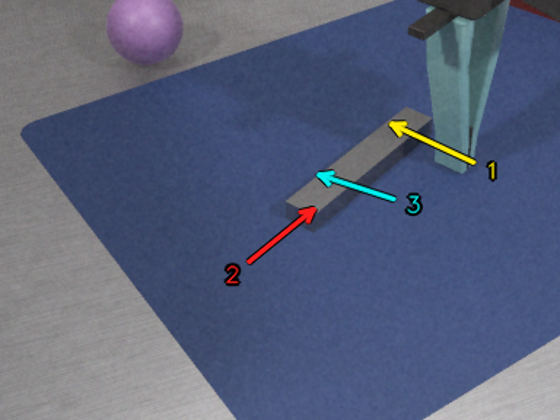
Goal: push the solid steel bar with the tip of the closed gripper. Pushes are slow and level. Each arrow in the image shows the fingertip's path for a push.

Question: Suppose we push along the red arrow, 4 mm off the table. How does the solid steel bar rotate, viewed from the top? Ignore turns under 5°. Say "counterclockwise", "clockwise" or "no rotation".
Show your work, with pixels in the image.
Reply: The push goes from [249, 261] to [313, 209].
In the image, it goes mostly right.
The center of mass is at [363, 165].
The push's line passes through the center of mass.
Pushing right, through the center of mass, slides it with almost no turn.
Answer: no rotation
